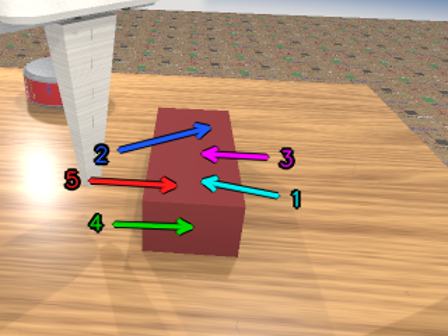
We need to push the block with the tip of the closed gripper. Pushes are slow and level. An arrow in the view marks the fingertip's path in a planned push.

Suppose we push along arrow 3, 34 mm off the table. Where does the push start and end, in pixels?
From (266, 157) to (204, 153)

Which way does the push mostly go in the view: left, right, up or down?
left

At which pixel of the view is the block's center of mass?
(191, 170)

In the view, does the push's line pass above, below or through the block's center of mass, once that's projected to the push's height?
Through it

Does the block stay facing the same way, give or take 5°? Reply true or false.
true
